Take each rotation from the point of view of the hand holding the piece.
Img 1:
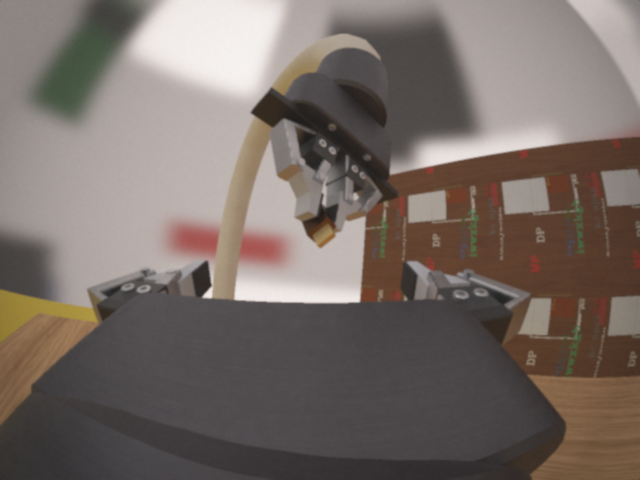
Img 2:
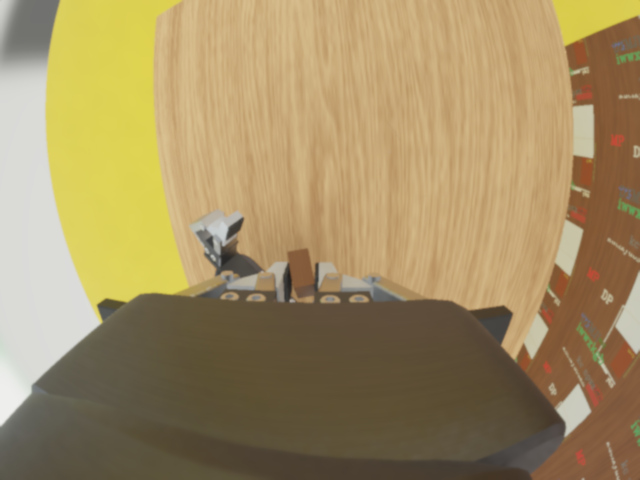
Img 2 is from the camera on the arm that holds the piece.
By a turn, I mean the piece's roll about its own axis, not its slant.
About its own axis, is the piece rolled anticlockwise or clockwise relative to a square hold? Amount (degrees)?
Anticlockwise, 12°
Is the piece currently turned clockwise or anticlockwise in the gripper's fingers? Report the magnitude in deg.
Anticlockwise, 12°
